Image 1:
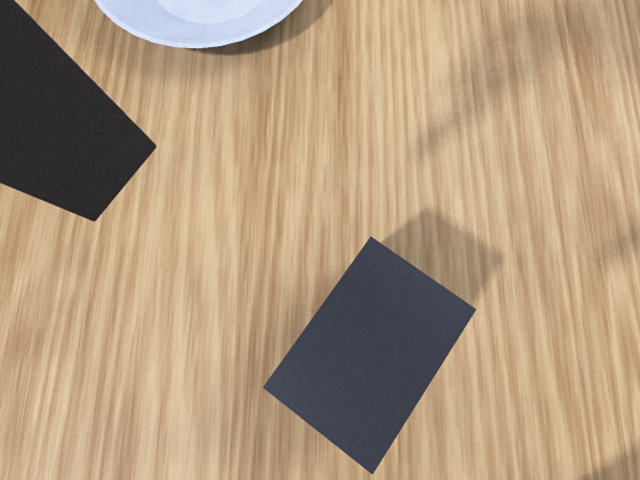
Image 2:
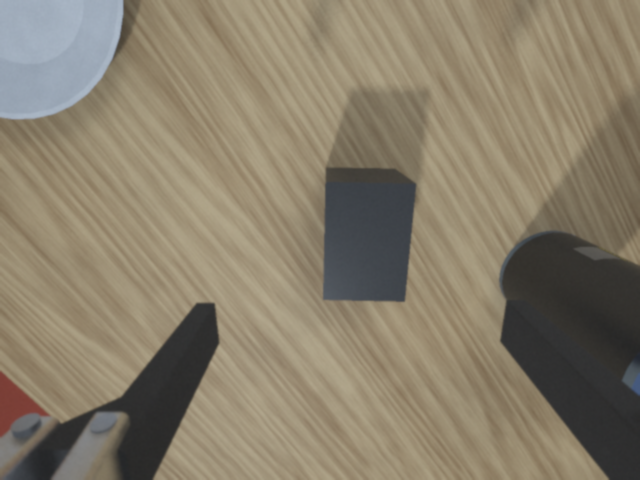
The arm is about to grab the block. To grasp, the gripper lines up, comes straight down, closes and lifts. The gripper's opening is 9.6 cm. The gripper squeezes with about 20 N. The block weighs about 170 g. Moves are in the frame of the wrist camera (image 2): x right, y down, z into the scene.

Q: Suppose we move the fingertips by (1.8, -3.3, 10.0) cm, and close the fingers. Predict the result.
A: It's held firmly, and lifts cleanly.

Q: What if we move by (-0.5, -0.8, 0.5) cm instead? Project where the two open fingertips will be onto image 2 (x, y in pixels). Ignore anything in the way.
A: (207, 298) and (482, 295)

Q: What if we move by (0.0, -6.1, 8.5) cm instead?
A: (258, 182) and (428, 180)
